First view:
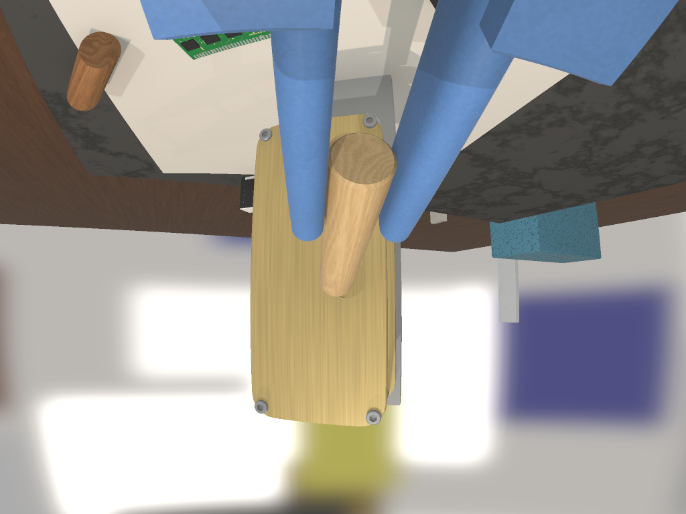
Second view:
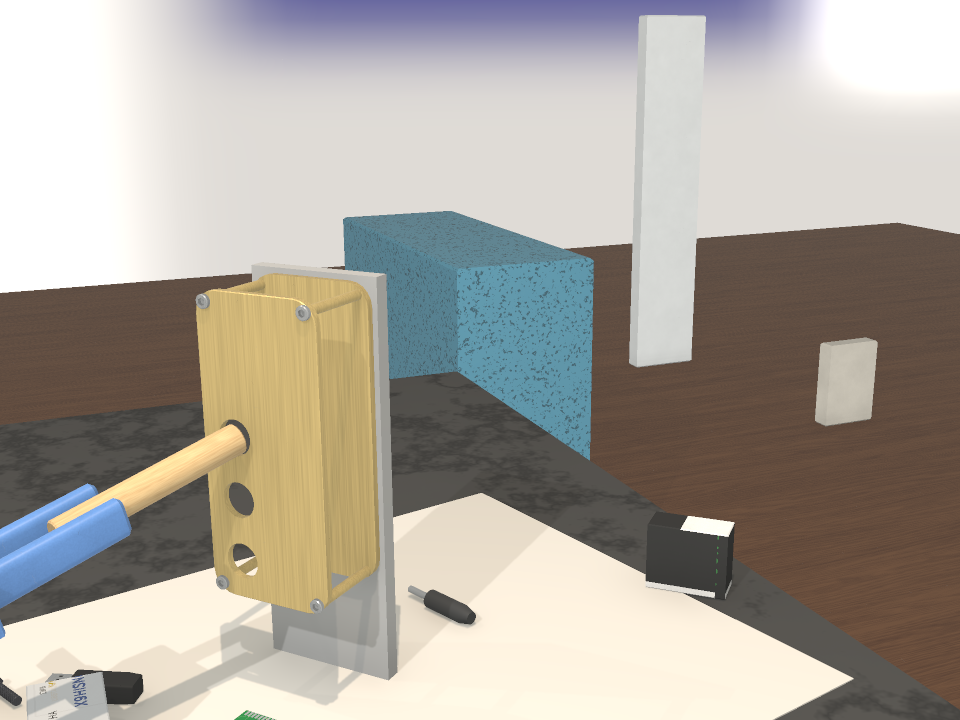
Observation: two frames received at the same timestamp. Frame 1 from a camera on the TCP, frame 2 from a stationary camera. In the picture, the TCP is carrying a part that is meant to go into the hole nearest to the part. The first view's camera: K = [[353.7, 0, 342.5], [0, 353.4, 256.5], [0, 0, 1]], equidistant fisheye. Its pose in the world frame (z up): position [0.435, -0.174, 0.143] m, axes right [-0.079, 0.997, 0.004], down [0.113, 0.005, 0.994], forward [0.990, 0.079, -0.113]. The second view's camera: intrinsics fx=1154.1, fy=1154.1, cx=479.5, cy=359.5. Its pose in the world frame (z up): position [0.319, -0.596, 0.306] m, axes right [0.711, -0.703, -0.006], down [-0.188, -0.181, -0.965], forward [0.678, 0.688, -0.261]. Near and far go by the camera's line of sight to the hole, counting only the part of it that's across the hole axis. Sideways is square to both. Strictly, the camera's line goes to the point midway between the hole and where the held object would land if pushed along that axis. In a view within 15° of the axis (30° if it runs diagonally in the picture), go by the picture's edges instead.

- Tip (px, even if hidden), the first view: [336, 281]
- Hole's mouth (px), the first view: [346, 278]
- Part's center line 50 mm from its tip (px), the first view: [345, 236]
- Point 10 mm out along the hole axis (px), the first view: [341, 276]
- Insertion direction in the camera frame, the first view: [0.23, 0.11, 0.97]
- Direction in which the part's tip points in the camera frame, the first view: [-0.08, 0.34, 0.94]
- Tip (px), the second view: [237, 437]
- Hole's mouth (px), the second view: [234, 437]
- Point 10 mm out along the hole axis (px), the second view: [220, 444]
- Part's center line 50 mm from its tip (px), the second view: [142, 489]
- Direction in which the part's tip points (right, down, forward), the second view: [0.69, -0.40, 0.60]
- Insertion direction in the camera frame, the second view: [0.46, -0.23, 0.86]
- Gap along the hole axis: 2.6 mm
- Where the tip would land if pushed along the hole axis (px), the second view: [241, 436]
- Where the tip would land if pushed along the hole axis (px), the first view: [337, 281]

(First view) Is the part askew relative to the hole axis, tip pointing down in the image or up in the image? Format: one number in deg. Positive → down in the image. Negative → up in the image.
+13

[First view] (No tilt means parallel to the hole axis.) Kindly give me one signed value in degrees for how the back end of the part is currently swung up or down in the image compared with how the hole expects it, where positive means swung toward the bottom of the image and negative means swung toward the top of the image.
-13°

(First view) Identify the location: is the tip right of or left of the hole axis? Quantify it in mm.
Left, 4.0 mm

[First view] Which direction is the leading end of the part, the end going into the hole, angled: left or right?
left

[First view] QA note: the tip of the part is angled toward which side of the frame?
Left

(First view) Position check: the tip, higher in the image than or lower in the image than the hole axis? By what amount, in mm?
Lower, 1.4 mm

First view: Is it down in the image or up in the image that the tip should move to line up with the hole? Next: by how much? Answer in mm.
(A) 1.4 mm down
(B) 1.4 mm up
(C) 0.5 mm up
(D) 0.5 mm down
B
